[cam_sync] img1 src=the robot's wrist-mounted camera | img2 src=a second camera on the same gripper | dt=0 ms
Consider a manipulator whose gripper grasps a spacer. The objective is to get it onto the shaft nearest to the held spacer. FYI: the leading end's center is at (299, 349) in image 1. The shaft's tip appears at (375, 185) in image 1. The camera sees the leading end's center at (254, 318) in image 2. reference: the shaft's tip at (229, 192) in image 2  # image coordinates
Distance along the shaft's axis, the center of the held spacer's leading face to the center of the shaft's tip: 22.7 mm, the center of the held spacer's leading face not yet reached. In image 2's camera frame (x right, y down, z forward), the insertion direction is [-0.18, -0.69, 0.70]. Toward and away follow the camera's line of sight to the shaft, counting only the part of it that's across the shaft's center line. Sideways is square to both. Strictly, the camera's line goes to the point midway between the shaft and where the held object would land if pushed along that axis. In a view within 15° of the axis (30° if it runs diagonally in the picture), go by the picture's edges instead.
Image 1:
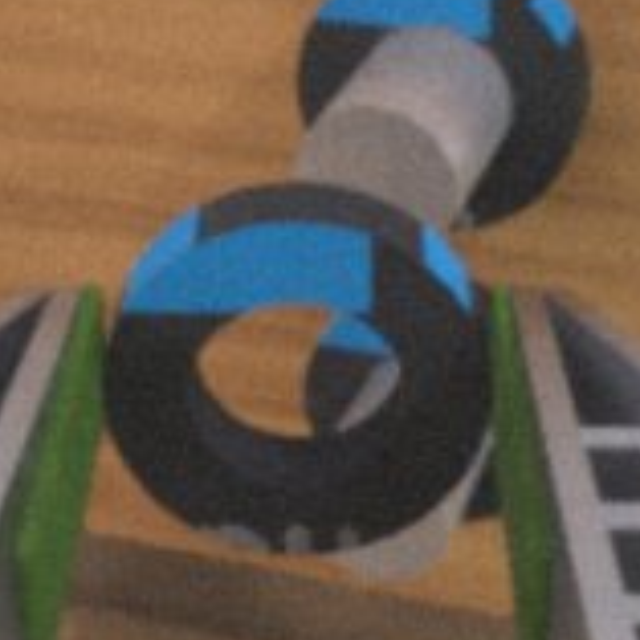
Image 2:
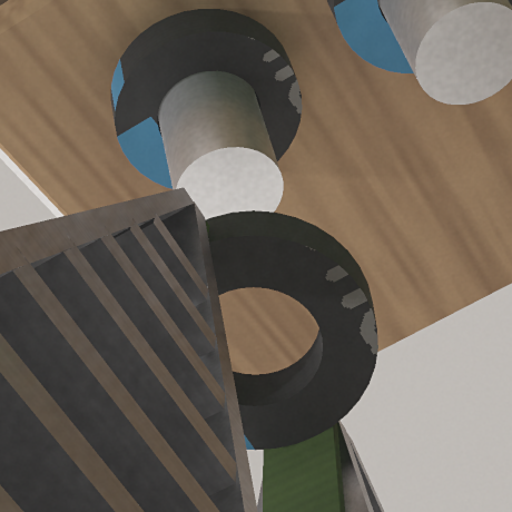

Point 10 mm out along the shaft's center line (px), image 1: (330, 249)
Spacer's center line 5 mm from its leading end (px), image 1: (297, 391)
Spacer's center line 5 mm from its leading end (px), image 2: (254, 344)
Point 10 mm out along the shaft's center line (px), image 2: (244, 249)
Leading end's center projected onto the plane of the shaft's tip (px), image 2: (219, 179)
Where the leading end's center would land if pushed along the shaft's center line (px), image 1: (405, 188)
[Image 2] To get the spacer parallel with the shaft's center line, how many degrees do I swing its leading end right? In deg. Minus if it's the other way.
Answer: -8
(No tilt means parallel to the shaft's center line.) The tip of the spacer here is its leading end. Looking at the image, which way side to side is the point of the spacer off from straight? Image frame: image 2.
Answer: Right
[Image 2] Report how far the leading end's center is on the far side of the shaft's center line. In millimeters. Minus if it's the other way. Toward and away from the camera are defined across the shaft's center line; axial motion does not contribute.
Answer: -2.1
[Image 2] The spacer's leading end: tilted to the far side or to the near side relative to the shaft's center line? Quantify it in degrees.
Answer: Far side, 17 degrees
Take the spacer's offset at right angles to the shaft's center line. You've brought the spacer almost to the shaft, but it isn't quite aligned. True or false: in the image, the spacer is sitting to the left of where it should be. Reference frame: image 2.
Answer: True
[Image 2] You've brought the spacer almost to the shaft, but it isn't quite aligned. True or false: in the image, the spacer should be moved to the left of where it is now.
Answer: False
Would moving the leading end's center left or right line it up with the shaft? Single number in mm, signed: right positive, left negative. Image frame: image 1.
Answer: -2.0
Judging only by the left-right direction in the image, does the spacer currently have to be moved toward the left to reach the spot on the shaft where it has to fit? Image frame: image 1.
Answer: Yes
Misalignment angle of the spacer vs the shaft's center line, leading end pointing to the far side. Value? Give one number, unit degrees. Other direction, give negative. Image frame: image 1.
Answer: 11
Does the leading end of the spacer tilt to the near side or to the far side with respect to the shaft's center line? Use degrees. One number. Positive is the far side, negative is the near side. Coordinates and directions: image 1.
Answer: 11
